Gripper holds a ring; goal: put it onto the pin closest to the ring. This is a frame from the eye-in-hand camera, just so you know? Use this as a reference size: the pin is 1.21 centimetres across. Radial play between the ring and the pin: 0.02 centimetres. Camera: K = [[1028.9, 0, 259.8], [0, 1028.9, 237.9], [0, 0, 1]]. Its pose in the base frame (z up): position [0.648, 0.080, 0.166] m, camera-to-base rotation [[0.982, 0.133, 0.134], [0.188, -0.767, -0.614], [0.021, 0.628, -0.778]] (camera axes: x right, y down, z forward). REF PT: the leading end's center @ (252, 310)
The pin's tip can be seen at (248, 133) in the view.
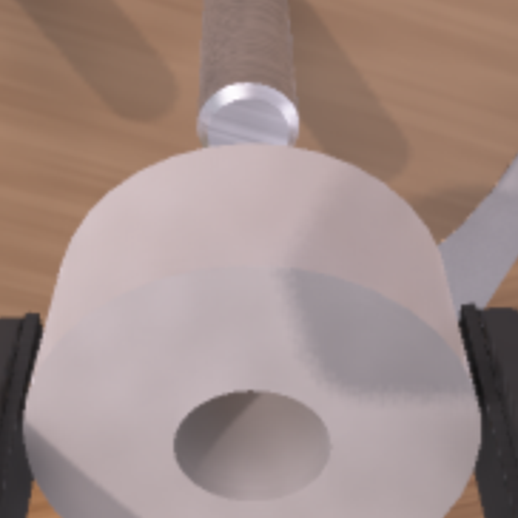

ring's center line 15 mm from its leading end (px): (252, 426)
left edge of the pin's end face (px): (207, 134)
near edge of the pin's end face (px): (247, 98)
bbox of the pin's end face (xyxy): [207, 98, 289, 167]
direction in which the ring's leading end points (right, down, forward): [0.00, -0.57, 0.82]
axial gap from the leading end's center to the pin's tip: 31 mm
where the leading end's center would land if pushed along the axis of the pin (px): (248, 132)
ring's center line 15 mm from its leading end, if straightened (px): (255, 434)
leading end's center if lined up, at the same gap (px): (252, 312)

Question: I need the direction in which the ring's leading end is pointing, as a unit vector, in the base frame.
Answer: [0.03, -0.07, -1.00]

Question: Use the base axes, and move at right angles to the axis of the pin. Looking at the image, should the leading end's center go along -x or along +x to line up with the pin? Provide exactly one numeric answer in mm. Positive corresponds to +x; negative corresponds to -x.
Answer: 0

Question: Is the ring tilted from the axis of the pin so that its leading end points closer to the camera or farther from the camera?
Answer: farther

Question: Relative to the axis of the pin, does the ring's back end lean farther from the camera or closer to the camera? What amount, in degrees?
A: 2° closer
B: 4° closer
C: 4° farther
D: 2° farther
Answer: B

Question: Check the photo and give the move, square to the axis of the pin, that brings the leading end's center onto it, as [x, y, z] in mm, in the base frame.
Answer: [0.0, -0.2, 0.0]

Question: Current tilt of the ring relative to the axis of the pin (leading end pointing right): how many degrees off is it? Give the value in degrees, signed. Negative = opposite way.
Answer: 1
